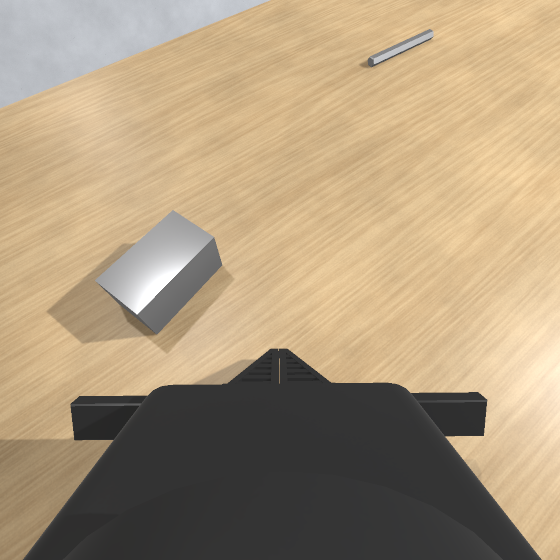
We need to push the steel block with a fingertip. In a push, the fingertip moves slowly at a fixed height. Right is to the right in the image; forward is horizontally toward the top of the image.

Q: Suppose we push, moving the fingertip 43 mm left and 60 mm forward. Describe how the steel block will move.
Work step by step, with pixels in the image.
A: The push goes from (279, 358) to (200, 249).
In the image, it goes mostly up.
The center of mass is at (165, 272). Projected to the push's height, it's at (167, 276).
The push's line passes right of the center of mass.
Pushing up, right of the center of mass, turns it counterclockwise.
Answer: It slides, and turns counterclockwise by about 25° (seen from above).

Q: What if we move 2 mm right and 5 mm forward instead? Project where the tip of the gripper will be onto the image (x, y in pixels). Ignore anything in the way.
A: (283, 347)

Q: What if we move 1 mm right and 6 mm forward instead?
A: (281, 346)
